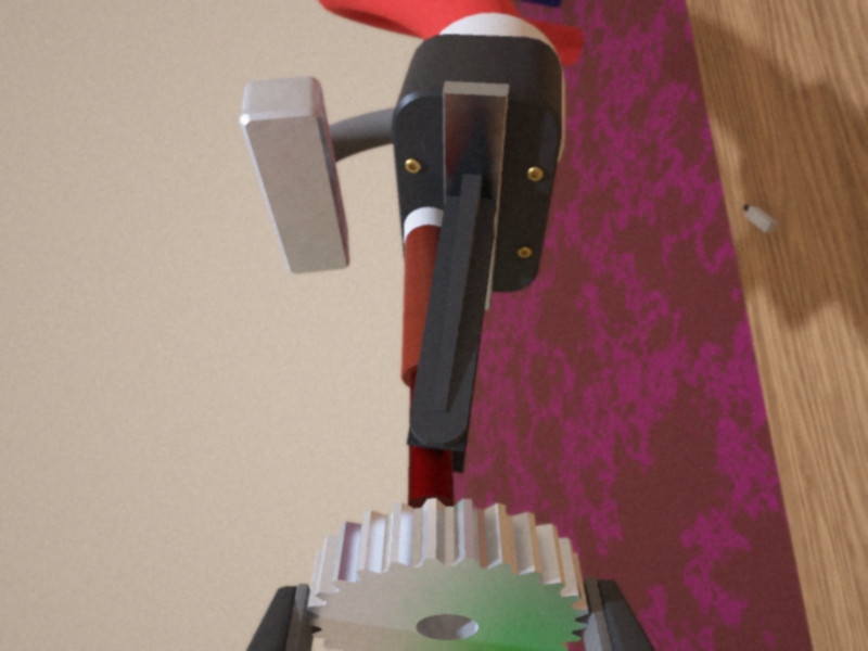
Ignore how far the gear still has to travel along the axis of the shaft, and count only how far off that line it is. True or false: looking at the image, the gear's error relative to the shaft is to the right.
True
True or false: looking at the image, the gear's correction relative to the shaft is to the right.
False
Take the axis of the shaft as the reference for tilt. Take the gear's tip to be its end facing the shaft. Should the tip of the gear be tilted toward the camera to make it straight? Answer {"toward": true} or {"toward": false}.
{"toward": true}
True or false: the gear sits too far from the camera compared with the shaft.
False
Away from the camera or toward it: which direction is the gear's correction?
Away from the camera.
